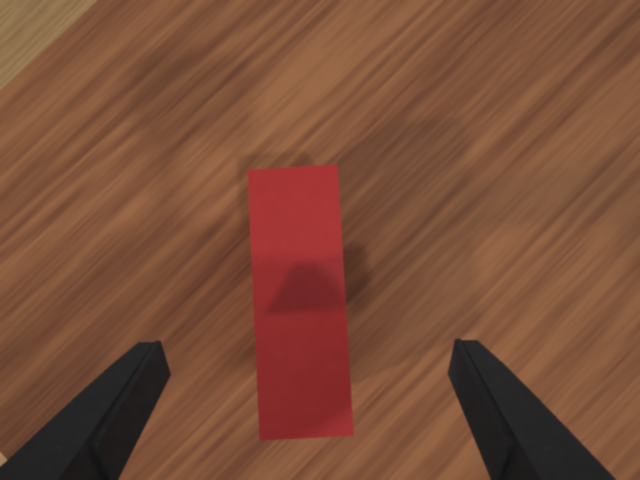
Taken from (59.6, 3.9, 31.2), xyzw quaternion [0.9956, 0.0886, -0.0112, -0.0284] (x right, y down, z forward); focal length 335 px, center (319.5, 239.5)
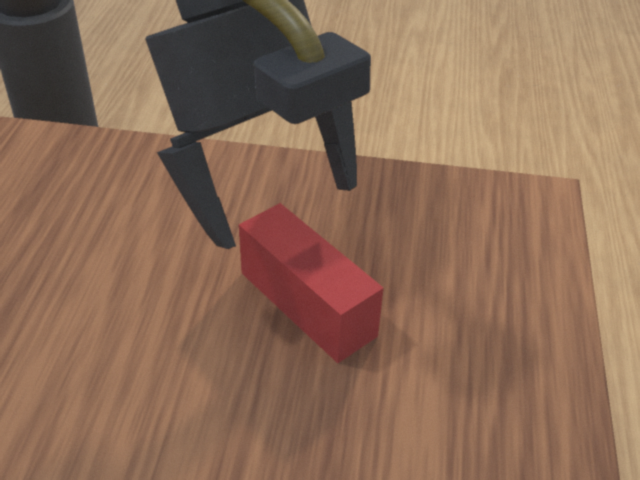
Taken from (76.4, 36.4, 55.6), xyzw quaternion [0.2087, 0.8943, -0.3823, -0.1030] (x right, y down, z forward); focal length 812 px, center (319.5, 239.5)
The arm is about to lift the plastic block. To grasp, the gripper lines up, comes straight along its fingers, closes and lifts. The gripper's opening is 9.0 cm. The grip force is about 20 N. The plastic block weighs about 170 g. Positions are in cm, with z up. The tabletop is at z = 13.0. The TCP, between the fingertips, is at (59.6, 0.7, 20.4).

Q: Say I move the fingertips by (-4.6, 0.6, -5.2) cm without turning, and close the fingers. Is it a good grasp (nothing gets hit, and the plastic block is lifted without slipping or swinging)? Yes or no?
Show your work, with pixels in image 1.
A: Open fingertips: (127, 294) and (315, 293)
Their height above the table: 2.2 cm
Way in: a finger hits the plastic block at (315, 359).
Answer: No
